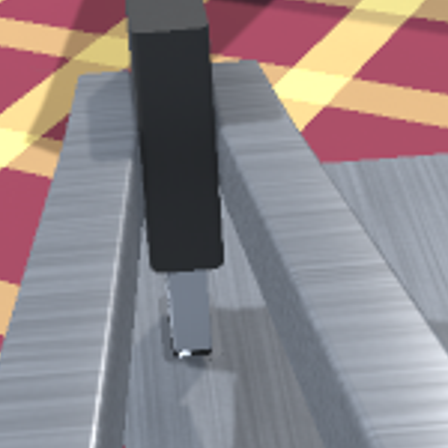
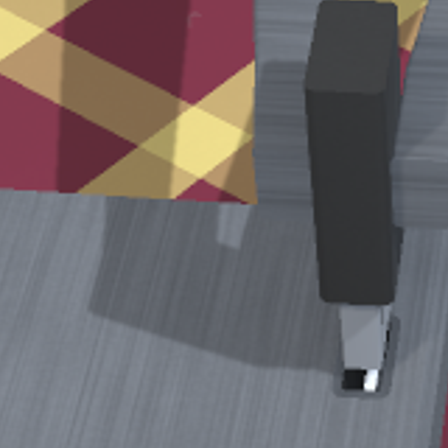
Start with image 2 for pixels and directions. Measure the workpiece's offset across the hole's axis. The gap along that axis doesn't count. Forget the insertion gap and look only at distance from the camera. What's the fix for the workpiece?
Move it toward the camera.
